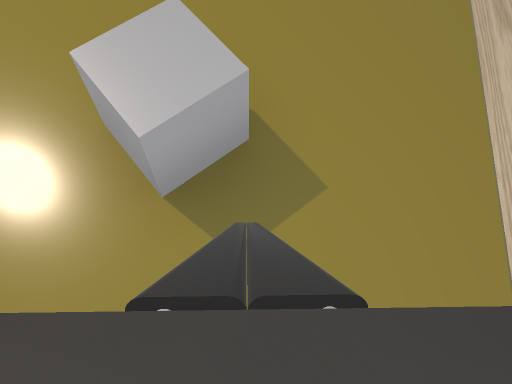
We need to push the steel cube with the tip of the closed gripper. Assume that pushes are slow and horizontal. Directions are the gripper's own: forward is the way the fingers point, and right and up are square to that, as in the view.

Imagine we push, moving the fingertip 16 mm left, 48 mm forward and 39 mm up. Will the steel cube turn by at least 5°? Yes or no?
Yes

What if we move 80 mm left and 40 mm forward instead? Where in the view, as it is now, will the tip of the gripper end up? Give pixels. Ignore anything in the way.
(54, 184)

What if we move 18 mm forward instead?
(246, 207)

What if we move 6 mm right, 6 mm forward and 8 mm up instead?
(263, 201)

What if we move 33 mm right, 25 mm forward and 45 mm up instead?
(339, 82)

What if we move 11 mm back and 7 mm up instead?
(246, 226)

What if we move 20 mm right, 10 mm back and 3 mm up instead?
(309, 237)
